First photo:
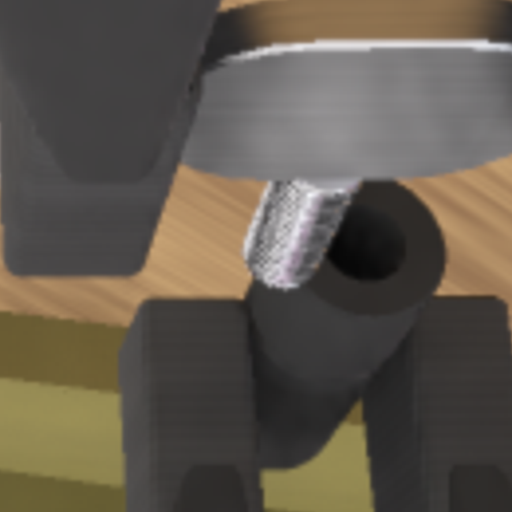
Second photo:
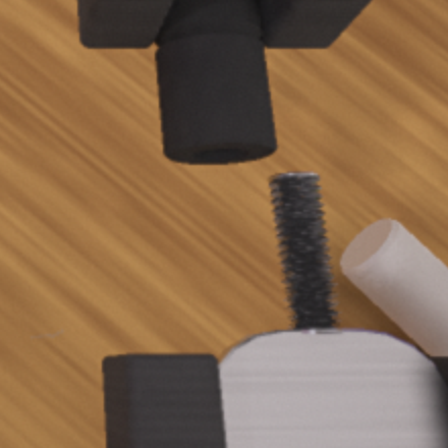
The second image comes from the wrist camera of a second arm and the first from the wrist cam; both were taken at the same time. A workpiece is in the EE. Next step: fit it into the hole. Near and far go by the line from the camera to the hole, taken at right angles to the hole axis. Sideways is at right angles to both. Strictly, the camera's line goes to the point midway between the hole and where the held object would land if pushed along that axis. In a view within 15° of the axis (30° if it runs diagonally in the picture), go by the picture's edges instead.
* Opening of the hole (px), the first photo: x=363, y=242
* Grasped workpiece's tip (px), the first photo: x=280, y=254
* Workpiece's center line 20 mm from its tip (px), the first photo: x=335, y=136
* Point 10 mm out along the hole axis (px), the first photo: x=395, y=188
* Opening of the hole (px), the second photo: x=220, y=154
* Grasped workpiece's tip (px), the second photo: x=292, y=176
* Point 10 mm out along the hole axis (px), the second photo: x=229, y=241
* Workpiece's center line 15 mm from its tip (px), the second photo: x=313, y=313
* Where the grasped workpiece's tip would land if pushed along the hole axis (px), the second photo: x=289, y=150
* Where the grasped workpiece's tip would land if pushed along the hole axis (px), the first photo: x=272, y=270

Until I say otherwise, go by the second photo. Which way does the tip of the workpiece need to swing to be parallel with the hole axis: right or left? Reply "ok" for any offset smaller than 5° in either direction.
ok

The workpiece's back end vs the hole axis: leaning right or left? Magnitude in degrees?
1° right

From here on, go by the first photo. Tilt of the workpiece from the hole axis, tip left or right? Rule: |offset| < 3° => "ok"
ok
